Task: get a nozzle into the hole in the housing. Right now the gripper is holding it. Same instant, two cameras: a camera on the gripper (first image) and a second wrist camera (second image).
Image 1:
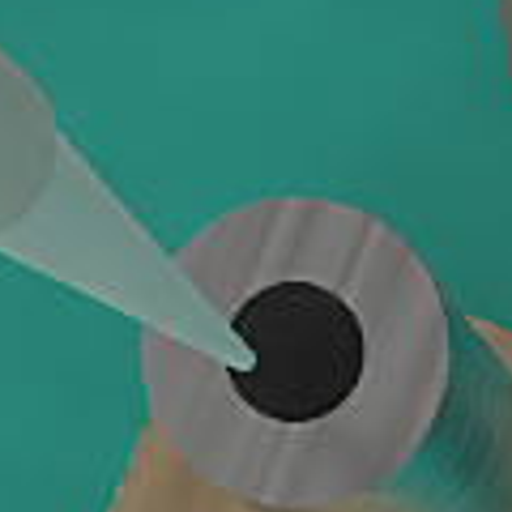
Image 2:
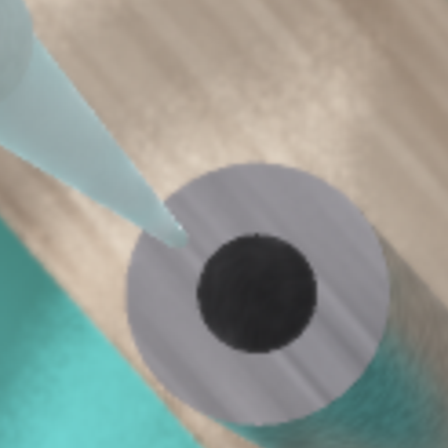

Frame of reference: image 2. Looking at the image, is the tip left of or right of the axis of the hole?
Left
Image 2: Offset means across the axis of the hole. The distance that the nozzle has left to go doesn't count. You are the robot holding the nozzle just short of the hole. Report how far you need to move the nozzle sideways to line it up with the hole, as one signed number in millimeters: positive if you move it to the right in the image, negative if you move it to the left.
+3 mm
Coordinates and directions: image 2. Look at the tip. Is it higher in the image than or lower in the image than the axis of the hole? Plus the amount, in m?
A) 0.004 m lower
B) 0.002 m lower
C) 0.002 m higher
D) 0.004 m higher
C
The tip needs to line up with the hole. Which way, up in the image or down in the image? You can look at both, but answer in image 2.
Down
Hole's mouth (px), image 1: (294,352)
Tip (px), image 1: (243,359)
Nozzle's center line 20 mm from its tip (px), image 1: (115,261)
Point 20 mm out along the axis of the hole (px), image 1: (191,257)
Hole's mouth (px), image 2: (257,293)
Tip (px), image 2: (177,239)
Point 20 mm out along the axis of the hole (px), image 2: (169,222)
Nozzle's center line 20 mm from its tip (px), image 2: (74,147)
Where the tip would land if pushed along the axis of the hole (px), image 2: (221,273)
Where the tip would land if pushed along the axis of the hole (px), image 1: (292,400)
